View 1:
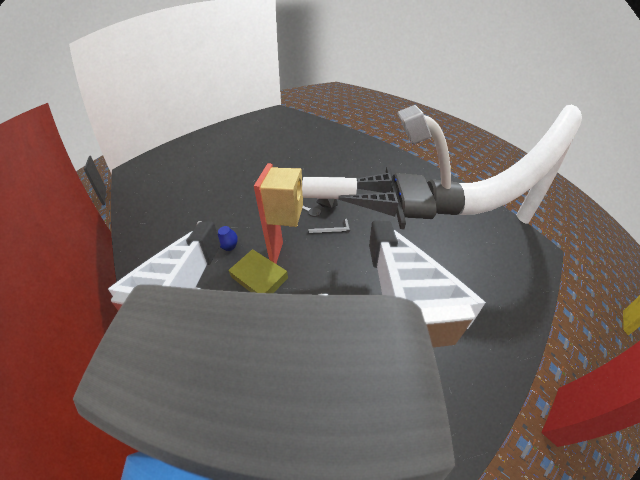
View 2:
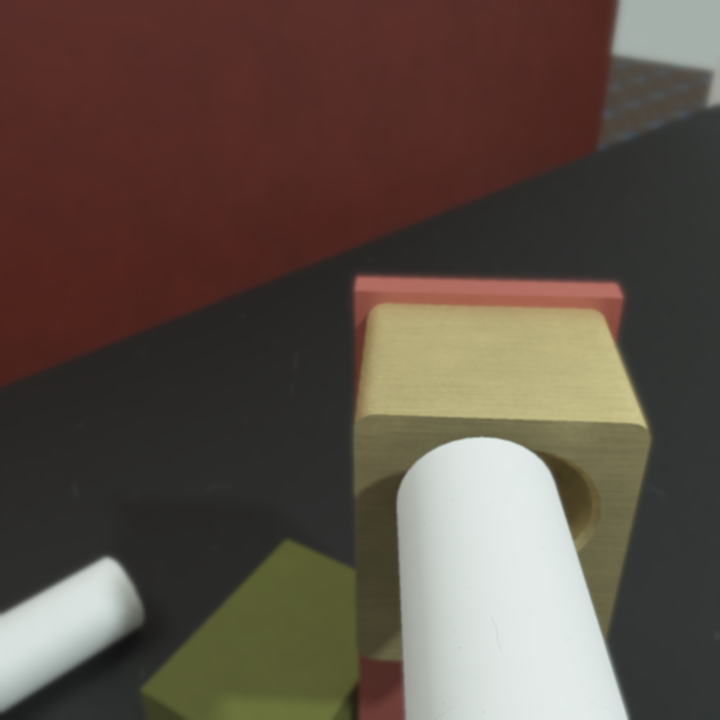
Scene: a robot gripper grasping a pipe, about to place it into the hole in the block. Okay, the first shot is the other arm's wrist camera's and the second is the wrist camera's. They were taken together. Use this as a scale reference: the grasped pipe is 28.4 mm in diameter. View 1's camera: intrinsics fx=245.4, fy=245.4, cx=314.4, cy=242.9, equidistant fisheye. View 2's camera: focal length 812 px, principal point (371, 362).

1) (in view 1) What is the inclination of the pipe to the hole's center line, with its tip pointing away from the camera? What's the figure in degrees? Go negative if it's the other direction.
-2
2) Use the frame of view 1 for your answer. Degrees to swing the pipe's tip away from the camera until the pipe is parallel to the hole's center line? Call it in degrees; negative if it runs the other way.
2
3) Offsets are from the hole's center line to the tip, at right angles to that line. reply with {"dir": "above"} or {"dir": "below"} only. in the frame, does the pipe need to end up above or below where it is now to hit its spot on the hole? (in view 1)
{"dir": "below"}
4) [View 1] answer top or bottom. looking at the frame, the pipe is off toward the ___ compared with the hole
top
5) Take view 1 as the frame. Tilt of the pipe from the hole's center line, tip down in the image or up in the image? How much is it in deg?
3° down
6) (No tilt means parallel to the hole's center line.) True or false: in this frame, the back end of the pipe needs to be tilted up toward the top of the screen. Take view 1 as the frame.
False
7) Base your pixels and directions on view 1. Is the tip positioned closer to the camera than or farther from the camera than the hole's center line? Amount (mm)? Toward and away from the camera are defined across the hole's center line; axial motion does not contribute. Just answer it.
13.3 mm closer
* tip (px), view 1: (303, 187)
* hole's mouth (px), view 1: (299, 189)
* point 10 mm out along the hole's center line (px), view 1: (306, 189)
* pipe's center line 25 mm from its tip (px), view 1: (322, 187)
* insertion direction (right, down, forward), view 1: [-0.99, -0.10, 0.11]
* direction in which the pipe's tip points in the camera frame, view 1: [-1.00, -0.04, 0.09]
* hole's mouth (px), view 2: (518, 514)
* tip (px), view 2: (476, 502)
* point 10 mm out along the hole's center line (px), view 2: (523, 551)
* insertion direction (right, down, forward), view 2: [0.06, -0.52, 0.85]
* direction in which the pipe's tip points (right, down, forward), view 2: [0.00, -0.50, 0.87]
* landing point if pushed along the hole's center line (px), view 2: (473, 471)
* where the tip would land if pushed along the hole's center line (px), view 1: (297, 187)
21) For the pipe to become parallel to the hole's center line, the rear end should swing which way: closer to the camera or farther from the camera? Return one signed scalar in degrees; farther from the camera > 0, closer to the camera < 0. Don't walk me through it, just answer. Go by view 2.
1
